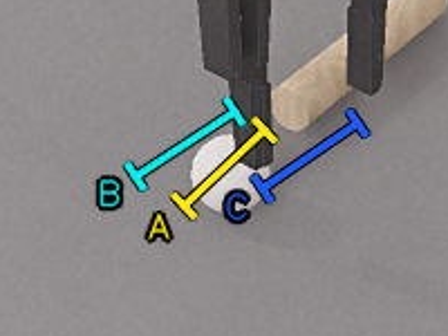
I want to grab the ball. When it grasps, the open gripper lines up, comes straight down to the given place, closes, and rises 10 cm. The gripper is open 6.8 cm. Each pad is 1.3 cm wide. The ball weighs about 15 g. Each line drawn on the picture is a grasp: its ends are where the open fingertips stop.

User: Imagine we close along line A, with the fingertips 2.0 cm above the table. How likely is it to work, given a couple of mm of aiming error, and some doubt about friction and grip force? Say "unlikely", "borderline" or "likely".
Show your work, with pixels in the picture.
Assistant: Open fingertips: (184, 205) and (264, 130)
Way in: clear.
The fingers overlap it by 1.6 cm from their tips.
Width at the pads: 3.6 cm
Once gripped, the pads press on it about 10° from head-on.
Weight: about 15 g
Center of mass: (230, 174), 0.4 cm horizontally from the middle of where it's gripped
The pads can hold that.
Answer: likely
